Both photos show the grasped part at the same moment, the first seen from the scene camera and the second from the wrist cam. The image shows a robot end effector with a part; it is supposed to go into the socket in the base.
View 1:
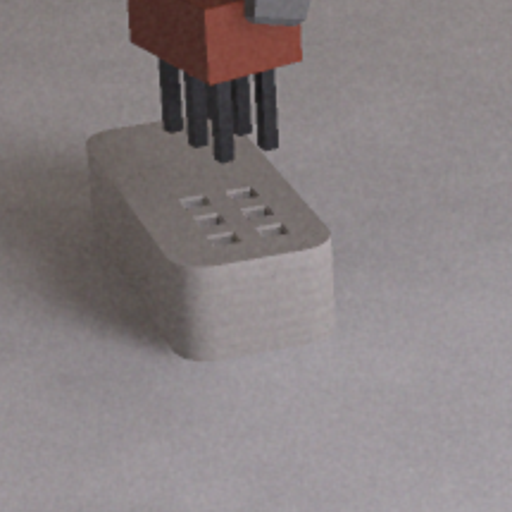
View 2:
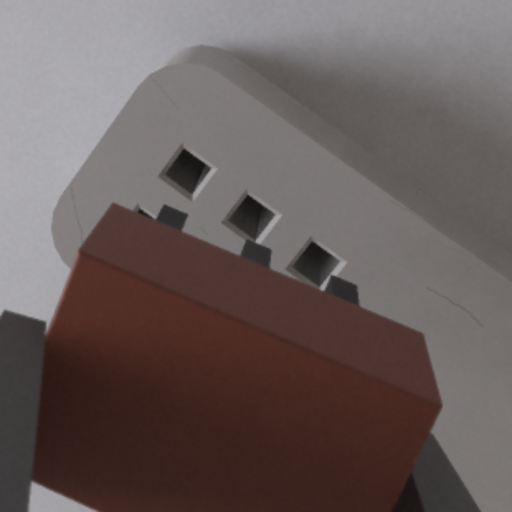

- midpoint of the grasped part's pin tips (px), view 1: x=220, y=138
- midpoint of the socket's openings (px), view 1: x=233, y=215
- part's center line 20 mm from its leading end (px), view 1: x=215, y=59
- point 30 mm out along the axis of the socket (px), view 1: x=226, y=98
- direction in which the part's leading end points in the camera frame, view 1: [0.07, 0.93, 0.37]
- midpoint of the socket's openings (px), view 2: x=228, y=248
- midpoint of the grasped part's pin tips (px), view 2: x=237, y=295
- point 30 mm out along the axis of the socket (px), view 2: x=209, y=321
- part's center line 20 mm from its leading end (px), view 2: x=225, y=355
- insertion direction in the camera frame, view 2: [0.18, -0.15, 0.97]
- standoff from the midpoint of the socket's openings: 19.2 mm
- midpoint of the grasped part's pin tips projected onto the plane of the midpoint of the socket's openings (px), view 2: x=246, y=251
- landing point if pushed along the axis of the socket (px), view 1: x=224, y=213
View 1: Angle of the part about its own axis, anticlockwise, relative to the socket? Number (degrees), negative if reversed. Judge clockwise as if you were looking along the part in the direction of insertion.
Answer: +14
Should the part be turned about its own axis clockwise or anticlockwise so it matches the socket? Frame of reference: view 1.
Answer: clockwise
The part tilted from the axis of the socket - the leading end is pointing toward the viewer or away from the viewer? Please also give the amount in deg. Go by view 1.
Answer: 0 degrees
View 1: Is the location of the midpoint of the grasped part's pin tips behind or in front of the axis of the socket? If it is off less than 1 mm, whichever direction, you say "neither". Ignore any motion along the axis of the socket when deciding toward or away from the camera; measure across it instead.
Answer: behind
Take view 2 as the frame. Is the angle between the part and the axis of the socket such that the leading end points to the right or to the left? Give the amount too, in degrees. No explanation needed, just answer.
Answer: 0 degrees
